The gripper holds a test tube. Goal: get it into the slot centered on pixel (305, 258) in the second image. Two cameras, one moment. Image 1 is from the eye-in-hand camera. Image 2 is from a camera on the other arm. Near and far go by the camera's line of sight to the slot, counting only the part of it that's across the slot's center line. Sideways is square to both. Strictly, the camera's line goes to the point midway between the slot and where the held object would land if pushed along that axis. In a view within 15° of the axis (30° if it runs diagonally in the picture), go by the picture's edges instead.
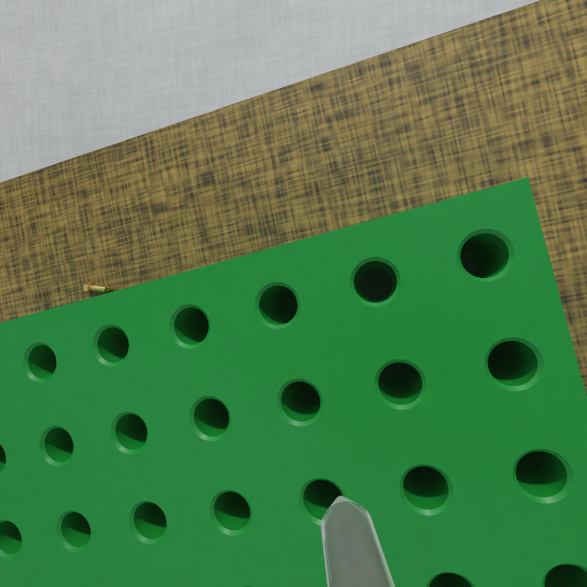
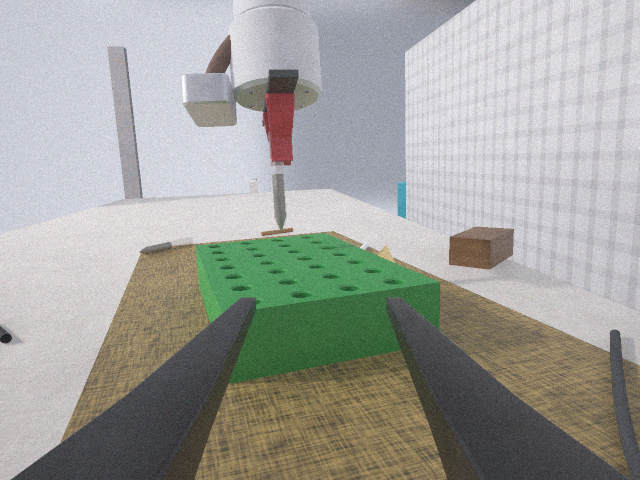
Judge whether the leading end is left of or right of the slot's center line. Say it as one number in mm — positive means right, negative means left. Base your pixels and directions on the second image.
-18.1
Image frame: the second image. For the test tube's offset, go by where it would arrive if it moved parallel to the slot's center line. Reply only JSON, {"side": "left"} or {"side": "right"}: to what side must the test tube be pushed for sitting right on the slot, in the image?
{"side": "right"}
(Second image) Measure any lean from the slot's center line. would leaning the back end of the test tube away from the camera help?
no
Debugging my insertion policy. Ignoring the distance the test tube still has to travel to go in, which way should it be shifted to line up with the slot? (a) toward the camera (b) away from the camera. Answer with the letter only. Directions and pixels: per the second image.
a
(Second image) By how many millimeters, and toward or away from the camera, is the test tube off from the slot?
34.7 mm away from the camera.
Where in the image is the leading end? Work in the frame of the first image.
(341,501)
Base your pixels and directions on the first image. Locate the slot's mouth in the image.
(230,512)
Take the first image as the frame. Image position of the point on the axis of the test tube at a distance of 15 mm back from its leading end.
(350,542)
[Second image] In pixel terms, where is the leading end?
(281,229)
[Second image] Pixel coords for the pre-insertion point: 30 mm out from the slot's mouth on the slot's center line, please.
(303,219)
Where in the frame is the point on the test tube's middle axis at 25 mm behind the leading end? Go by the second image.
(279,199)
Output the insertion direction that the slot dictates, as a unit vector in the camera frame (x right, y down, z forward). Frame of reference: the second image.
[0.04, 0.98, 0.18]
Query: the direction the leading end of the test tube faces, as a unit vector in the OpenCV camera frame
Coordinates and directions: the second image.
[0.07, 1.00, -0.04]
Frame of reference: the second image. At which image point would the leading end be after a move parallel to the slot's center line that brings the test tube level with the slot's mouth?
(282,250)
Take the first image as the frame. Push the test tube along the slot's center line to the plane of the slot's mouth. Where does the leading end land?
(347,468)
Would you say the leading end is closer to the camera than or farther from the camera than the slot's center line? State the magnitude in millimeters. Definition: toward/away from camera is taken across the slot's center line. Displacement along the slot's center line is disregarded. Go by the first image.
30.2 mm closer
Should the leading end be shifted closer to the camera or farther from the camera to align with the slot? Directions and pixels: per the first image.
Farther
